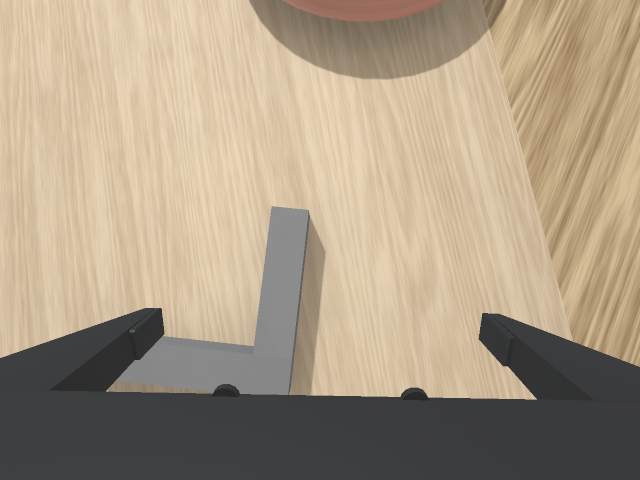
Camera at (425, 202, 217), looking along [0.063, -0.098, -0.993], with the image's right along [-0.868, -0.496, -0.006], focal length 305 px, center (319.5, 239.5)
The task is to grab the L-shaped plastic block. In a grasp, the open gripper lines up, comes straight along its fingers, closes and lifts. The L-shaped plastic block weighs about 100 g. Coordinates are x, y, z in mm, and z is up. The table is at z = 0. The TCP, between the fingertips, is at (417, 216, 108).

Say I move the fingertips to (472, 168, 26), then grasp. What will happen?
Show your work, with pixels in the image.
Open fingertips: (198, 192) and (369, 194)
Their height above the table: 26 mm
Way in: clear.
Between the pads: nothing. They close 11 mm to the side of it.
Answer: The fingers miss it, and close on air.

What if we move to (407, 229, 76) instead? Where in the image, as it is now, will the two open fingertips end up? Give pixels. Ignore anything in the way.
(205, 346) and (452, 350)

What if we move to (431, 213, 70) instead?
(183, 287) and (415, 290)

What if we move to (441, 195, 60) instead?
(195, 247) and (408, 250)

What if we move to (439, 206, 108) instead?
(130, 264) and (439, 268)

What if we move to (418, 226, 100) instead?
(159, 338) and (456, 343)

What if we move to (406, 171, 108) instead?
(258, 225) and (565, 230)

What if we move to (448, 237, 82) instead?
(109, 317) and (362, 321)

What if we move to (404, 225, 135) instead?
(133, 390) and (567, 398)
